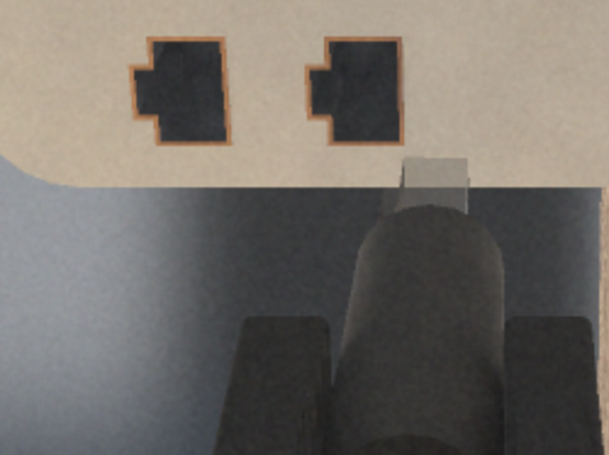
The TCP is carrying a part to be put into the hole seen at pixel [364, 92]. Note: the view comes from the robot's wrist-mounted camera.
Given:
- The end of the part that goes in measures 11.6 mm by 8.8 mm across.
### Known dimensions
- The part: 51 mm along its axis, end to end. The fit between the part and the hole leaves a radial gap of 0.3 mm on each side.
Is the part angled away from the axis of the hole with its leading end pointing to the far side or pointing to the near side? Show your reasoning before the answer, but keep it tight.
If it were straight, the part would be seen about 33° from end-on
It's seen about 25° from end-on
Its tail end leans 33 - 25 = 8° to the near side, so its leading end points to the far side
Answer: Far side
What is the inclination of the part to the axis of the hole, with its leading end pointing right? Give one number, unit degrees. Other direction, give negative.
1
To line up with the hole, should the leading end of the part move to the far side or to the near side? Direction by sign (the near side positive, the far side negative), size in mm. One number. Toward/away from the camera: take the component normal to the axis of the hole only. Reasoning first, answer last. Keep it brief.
Leading end at (436, 208), hole at (364, 92)
Gap along the axis ≈ 10.7 mm
Pushed straight in, it lands at (439, 155)
Its miss has a component of 55.9 px to the far side
Scale that way ≈ 8.04 px/mm
Offset = 55.9 / 8.04 = 7.0 mm
Answer: 7.0
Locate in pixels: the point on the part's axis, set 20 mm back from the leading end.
(427, 302)
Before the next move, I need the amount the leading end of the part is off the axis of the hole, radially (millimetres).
11.2
